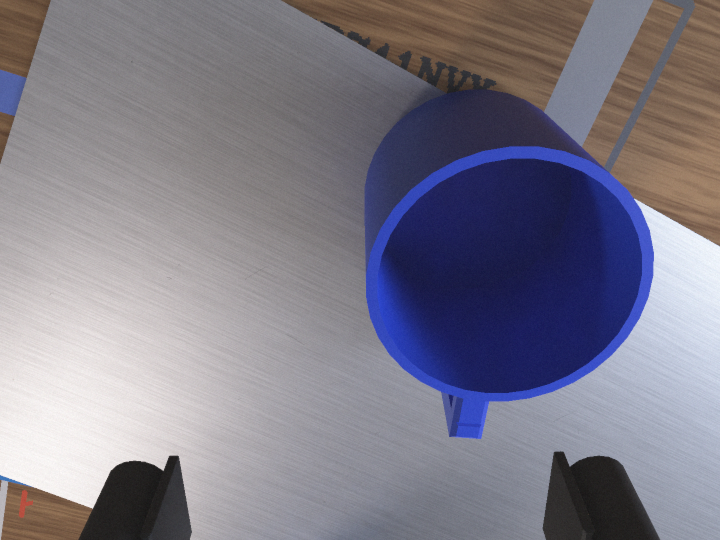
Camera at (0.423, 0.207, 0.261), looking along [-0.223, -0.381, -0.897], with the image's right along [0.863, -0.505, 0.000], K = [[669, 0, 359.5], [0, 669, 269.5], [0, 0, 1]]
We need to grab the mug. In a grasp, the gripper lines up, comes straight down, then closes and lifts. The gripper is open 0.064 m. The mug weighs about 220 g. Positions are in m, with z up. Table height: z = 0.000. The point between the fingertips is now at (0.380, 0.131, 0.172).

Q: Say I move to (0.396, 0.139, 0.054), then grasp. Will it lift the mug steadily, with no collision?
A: Yes
